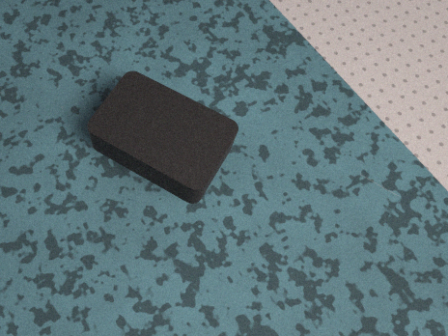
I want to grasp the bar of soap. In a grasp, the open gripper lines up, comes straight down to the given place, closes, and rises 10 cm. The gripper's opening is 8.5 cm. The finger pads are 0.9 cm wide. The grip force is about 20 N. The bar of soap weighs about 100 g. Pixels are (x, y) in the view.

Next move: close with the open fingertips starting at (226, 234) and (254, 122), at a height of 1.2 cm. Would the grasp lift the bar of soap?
No.
